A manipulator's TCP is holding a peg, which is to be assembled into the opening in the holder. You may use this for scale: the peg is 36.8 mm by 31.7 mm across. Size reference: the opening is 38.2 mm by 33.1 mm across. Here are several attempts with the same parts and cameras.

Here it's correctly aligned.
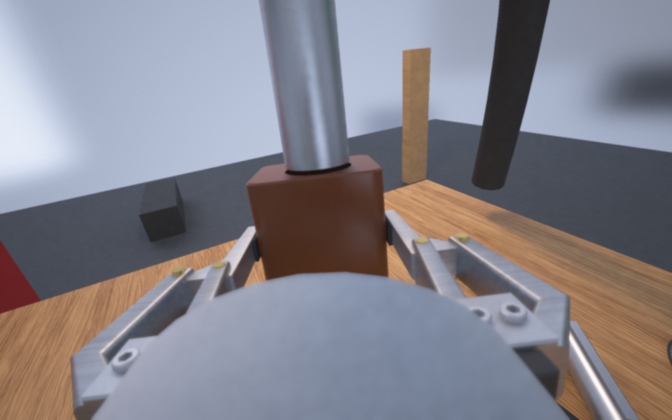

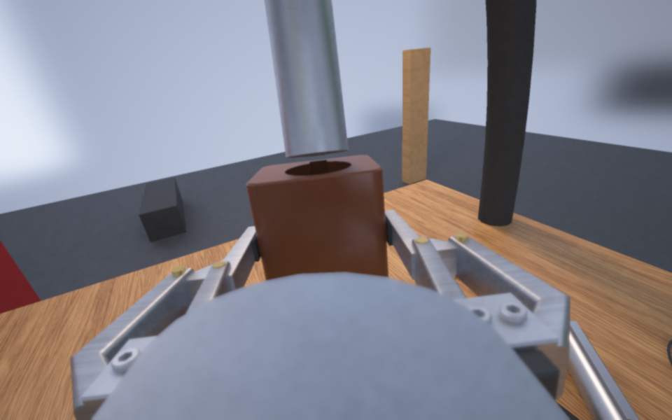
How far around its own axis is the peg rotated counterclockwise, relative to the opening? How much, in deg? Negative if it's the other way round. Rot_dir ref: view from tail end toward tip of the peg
1
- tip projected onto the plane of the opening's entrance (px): (318, 165)

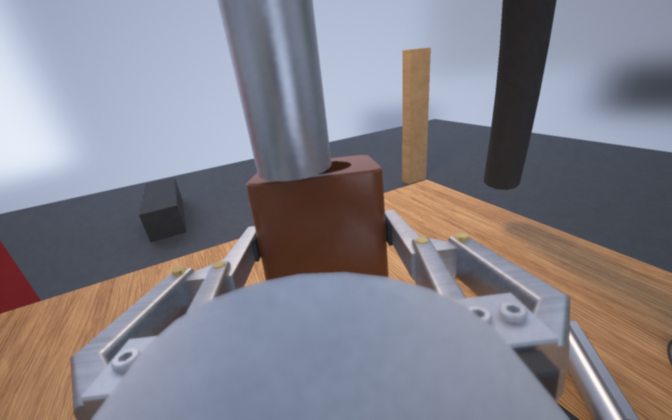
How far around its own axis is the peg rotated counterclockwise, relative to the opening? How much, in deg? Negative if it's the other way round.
22
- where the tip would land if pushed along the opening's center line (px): (296, 178)

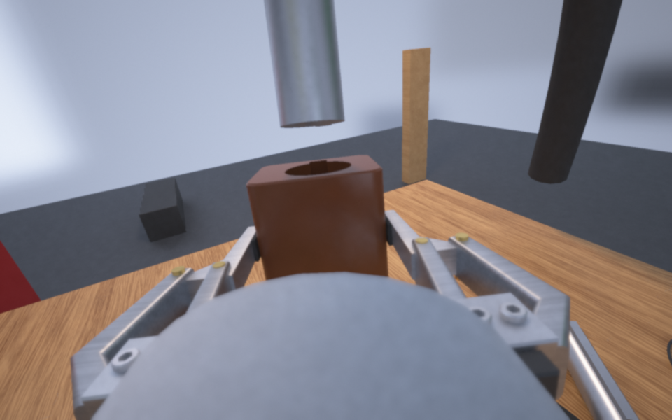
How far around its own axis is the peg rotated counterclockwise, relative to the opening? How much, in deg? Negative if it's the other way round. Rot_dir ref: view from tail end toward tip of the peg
-16
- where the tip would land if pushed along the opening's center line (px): (317, 165)

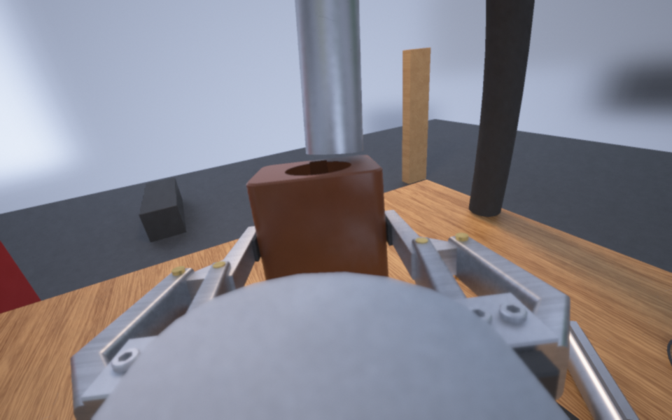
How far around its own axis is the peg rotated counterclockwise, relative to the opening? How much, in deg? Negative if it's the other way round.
2
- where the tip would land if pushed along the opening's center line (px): (335, 159)

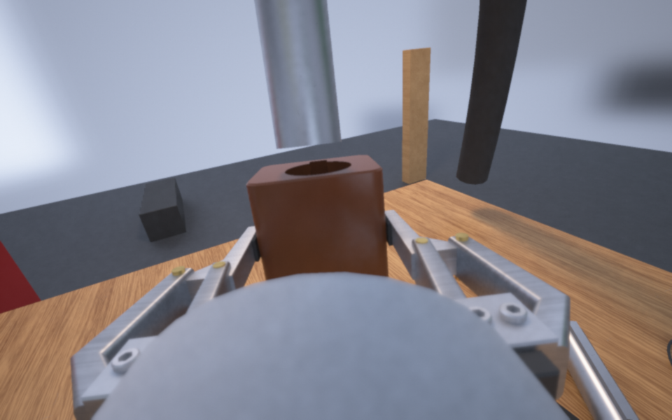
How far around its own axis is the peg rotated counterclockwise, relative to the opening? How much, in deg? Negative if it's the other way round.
2
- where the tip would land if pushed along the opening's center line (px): (312, 167)

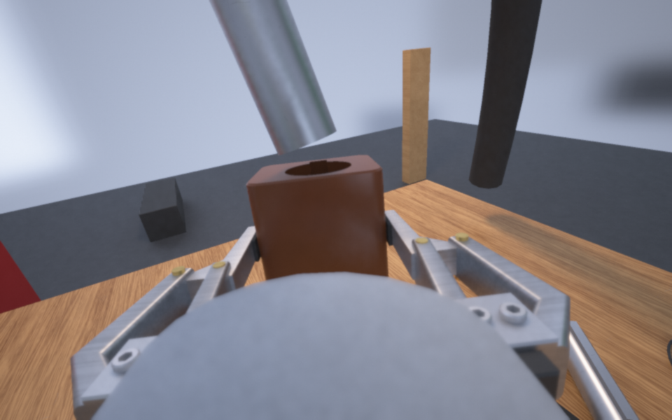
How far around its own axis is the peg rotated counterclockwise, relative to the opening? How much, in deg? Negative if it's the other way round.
-3
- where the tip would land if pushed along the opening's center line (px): (310, 166)
